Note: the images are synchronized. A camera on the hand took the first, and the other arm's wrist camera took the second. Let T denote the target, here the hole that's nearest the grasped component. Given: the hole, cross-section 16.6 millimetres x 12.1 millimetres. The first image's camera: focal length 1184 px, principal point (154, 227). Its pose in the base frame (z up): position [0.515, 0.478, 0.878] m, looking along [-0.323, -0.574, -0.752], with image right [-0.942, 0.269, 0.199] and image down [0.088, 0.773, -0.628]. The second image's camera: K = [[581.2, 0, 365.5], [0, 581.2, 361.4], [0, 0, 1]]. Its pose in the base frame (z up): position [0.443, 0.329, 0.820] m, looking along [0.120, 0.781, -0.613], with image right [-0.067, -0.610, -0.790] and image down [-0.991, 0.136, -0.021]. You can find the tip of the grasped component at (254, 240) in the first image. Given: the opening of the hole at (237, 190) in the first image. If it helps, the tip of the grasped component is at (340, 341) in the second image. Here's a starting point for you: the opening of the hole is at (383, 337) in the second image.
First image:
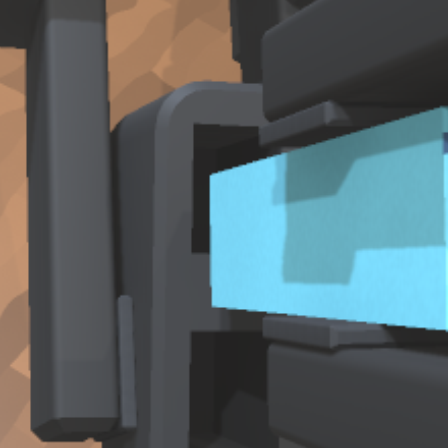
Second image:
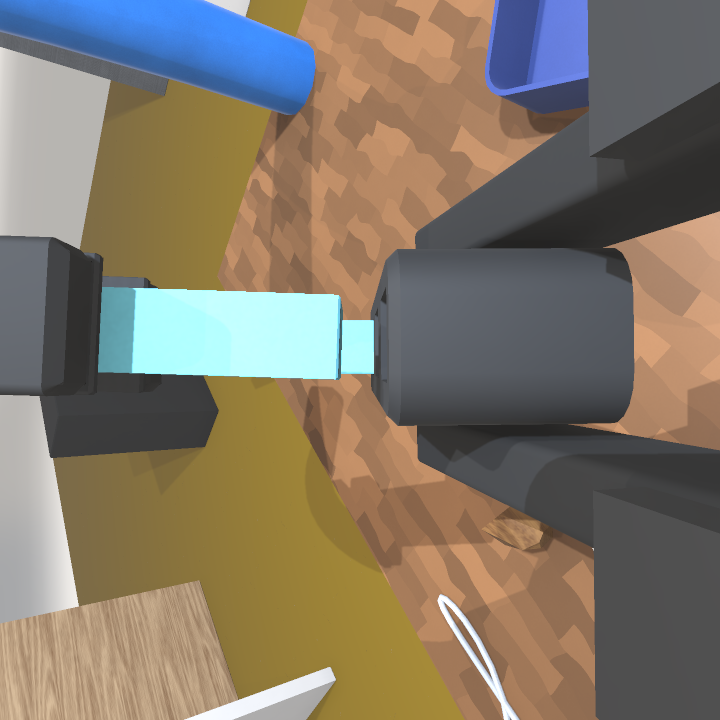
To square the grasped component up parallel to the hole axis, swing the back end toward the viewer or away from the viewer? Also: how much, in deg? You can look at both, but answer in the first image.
2.4° away

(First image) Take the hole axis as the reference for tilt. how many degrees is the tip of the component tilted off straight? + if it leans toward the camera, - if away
-2.4°

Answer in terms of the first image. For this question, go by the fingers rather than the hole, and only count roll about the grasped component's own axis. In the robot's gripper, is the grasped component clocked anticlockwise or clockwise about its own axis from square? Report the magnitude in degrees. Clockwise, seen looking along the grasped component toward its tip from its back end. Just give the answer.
0.0°

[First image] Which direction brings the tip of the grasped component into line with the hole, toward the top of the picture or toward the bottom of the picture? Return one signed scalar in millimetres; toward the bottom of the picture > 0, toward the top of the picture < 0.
-7

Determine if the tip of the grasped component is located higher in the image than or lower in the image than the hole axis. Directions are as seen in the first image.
lower

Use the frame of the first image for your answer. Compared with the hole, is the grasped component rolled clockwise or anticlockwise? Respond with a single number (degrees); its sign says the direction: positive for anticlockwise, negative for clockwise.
1.9

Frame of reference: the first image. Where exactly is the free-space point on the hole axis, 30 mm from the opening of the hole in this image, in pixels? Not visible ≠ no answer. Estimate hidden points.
(334, 170)

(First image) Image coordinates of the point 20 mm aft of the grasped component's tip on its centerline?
(312, 235)

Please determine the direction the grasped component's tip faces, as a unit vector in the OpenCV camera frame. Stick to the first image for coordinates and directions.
[-0.23, 0.04, 0.97]

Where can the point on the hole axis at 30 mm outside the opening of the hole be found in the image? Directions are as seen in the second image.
(166, 339)

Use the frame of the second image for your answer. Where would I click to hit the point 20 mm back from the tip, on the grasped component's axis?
(207, 336)

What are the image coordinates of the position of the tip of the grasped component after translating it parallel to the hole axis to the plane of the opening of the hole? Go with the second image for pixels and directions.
(381, 340)

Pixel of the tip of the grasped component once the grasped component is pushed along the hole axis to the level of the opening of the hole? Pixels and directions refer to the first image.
(238, 241)
